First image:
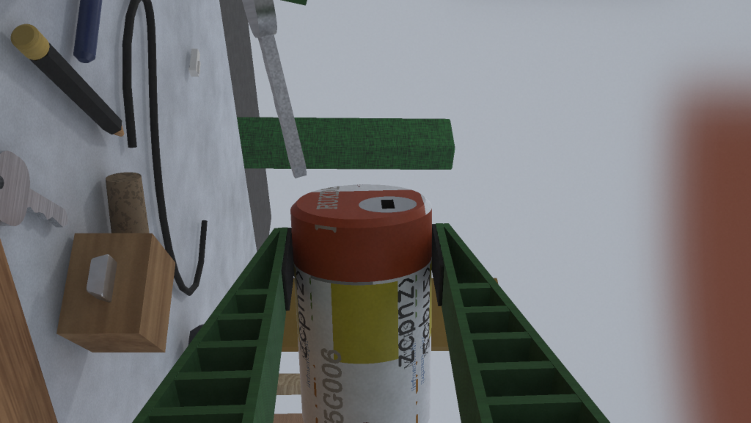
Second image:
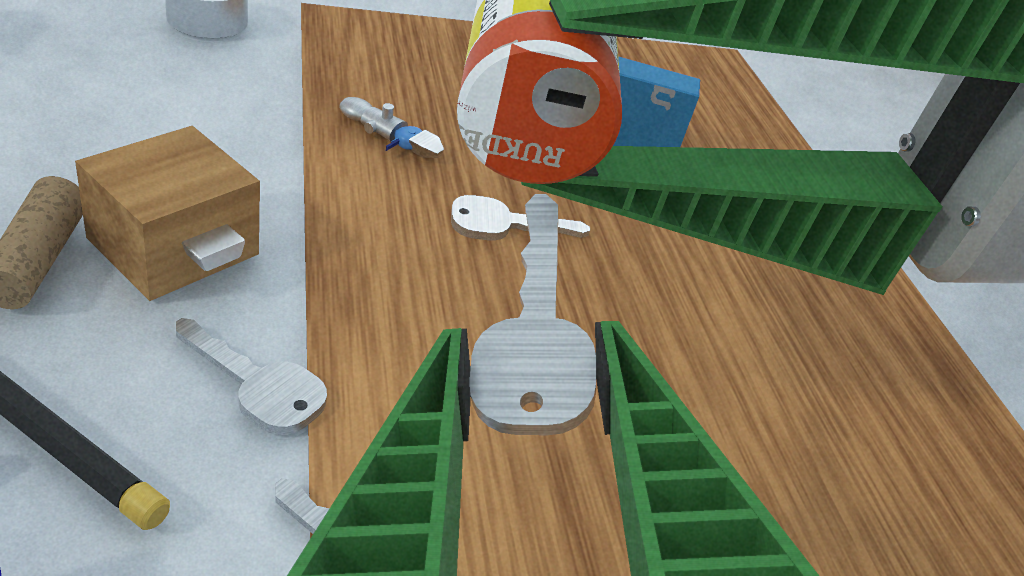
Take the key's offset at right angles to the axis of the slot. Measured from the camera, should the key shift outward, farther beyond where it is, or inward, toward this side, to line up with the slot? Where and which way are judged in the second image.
Inward
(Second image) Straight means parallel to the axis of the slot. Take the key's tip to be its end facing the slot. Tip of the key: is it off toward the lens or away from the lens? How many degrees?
Toward the lens, 11°
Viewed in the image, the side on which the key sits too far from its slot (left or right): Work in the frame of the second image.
Left
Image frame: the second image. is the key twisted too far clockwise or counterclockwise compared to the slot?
counterclockwise
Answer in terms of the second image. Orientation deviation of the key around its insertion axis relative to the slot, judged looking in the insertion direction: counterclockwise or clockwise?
counterclockwise
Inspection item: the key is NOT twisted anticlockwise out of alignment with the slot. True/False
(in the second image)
False
